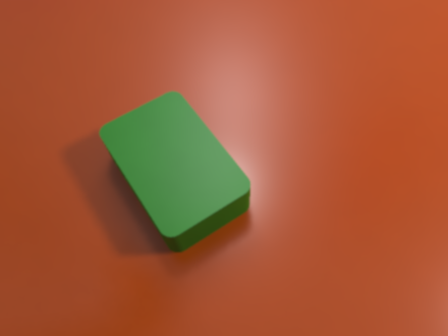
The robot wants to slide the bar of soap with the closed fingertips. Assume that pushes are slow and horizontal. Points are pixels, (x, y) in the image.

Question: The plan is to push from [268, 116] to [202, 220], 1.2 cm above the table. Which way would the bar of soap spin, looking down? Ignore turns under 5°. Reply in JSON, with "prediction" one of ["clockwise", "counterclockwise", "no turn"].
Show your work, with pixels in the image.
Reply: In the image, it goes mostly down.
The center of mass is at [175, 168].
The push's line passes right of the center of mass.
Pushing down, right of the center of mass, turns it clockwise.
Answer: {"prediction": "clockwise"}
